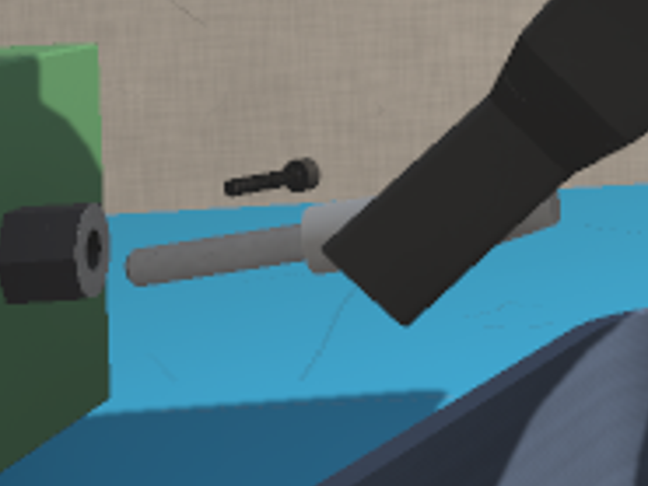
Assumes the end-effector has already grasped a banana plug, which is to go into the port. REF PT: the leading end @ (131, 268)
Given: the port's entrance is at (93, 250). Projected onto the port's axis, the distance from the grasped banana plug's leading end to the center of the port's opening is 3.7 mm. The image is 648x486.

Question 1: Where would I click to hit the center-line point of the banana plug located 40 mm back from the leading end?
(531, 206)
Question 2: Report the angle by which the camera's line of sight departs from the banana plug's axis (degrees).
67.3°
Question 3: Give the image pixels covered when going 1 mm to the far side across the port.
3.4
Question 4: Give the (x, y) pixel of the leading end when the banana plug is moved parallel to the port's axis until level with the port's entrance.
(91, 271)
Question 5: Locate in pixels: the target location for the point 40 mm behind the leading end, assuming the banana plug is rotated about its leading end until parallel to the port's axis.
(540, 241)
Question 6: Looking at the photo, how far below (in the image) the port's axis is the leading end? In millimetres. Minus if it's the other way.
2
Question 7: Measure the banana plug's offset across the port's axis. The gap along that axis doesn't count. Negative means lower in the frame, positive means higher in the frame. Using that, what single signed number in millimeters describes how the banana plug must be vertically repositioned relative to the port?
+2 mm
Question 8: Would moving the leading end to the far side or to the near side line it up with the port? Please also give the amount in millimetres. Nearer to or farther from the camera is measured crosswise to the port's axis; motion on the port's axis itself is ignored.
0 mm
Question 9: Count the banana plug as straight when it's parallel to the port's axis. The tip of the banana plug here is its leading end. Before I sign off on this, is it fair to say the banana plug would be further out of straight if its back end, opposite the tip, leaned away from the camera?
No
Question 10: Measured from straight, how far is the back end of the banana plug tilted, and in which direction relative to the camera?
5.9°, toward the camera
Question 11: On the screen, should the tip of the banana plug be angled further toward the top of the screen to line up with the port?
Yes
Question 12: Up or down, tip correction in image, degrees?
Up 5.5°
